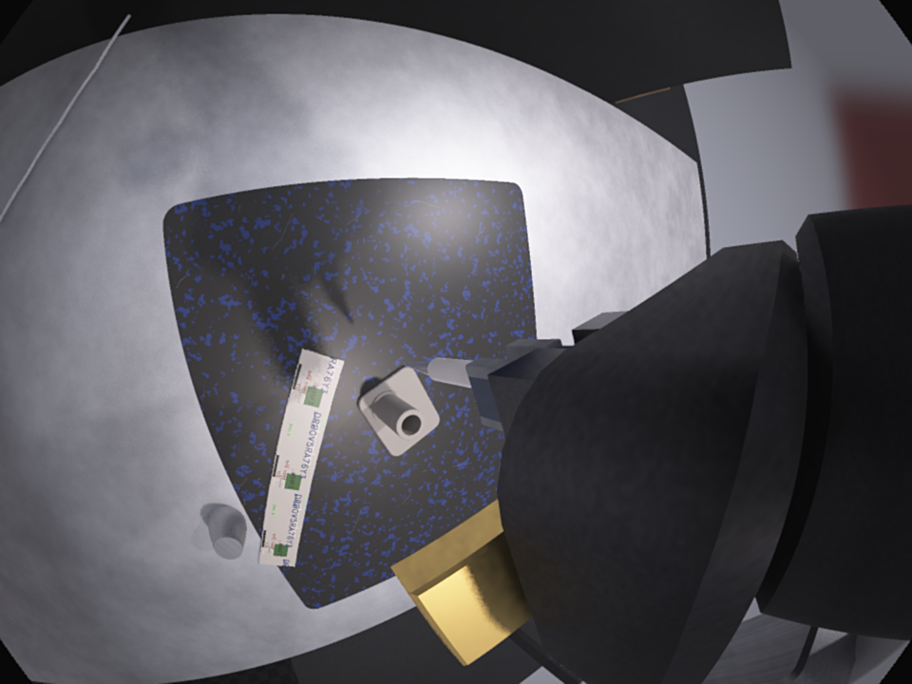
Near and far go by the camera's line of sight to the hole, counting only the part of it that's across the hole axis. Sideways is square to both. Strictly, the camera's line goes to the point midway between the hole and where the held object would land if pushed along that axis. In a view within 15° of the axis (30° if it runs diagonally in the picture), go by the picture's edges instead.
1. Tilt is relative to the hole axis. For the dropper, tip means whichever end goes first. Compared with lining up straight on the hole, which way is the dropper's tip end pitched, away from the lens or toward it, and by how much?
Away from the lens, 7°
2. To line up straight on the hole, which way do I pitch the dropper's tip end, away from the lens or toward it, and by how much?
Toward the lens, 7°
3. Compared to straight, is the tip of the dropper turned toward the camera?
No
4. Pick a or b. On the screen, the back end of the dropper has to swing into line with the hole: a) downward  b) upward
a
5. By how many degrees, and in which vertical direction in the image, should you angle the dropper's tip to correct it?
5° up
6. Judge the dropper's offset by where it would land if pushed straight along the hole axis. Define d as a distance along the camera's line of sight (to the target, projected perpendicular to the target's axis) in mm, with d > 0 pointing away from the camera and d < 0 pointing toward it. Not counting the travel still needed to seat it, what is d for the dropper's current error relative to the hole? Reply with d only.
-32.6
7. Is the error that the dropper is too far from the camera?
No
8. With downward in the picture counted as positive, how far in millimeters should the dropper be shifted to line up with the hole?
+27.3 mm
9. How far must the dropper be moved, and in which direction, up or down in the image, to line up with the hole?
27.3 mm down
